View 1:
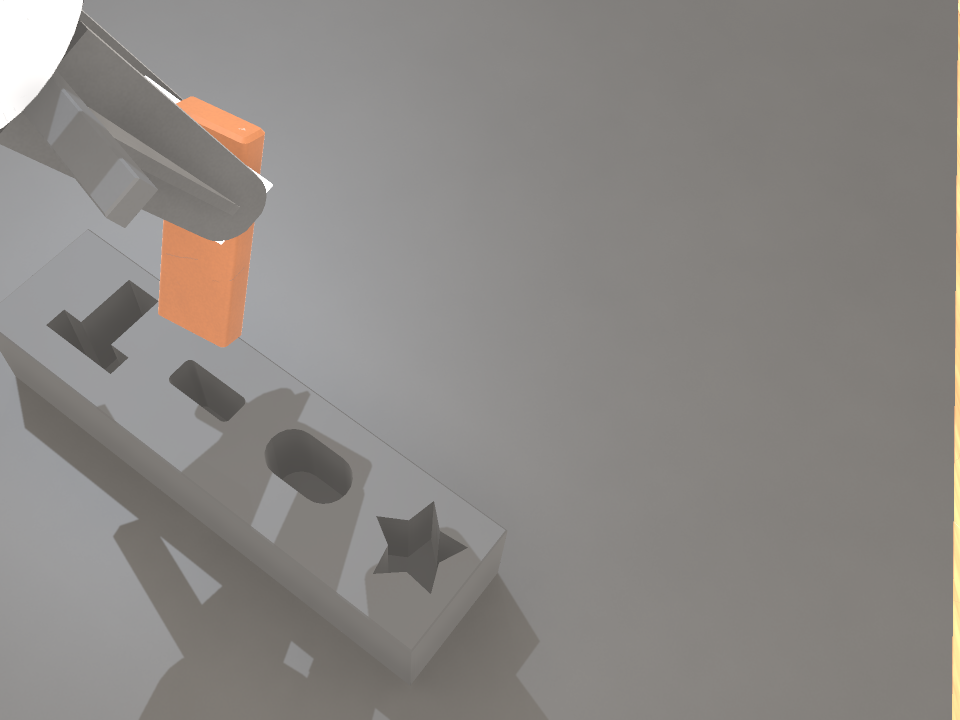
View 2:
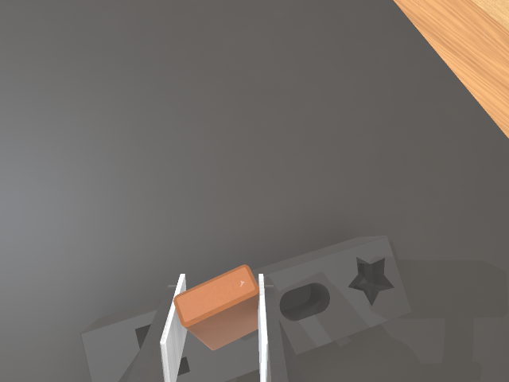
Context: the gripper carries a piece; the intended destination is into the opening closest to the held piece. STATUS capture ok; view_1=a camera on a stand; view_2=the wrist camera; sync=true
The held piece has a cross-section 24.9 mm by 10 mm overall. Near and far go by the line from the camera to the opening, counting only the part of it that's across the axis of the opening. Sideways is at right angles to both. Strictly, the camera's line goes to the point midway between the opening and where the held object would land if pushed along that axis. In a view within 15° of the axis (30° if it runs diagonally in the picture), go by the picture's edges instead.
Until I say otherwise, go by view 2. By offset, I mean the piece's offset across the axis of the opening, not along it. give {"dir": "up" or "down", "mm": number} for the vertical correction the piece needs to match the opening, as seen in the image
{"dir": "down", "mm": 4.7}
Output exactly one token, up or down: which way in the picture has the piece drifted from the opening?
up
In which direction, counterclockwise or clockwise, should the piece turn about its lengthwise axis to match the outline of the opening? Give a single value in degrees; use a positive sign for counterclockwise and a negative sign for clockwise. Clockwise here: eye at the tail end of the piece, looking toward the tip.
-7
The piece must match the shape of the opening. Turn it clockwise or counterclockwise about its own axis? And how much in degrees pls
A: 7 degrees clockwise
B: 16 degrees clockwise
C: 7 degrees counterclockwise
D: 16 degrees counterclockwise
A
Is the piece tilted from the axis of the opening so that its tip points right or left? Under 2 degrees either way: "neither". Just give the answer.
right
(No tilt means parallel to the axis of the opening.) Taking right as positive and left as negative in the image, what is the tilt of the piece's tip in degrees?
11°
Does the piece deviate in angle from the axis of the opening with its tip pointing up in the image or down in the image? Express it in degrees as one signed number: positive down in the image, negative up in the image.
+20
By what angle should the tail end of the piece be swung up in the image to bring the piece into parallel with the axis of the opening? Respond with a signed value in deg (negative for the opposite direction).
-20
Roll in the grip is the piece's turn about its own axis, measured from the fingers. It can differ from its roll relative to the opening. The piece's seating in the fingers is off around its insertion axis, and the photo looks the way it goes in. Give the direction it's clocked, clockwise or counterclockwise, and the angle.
counterclockwise, 25°
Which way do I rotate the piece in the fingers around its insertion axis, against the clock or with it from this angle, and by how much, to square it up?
With the clock, 25°
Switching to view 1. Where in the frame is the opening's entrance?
(207, 390)
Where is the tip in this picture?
(199, 326)
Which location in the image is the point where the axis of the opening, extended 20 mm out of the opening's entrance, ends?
(197, 359)
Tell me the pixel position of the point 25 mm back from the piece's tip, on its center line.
(205, 258)
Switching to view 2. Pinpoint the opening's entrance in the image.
(233, 326)
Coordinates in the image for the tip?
(232, 329)
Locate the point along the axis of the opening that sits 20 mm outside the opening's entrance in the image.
(238, 334)
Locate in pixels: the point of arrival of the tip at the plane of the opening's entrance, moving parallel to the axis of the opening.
(225, 317)
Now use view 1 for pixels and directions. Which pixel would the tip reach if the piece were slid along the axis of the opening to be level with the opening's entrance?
(213, 373)
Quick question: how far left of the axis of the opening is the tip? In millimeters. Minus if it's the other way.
-3.4
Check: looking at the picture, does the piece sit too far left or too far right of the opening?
Too far right
